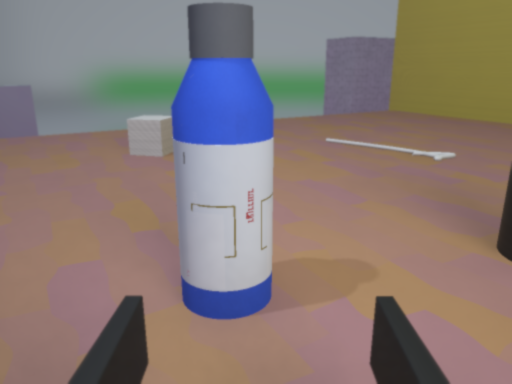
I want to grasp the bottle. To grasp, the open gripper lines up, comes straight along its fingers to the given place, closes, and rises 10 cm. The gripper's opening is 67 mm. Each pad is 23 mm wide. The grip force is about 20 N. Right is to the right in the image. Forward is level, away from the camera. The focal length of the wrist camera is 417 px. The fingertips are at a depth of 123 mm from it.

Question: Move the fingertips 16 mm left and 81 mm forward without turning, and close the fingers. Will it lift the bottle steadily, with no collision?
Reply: Yes.
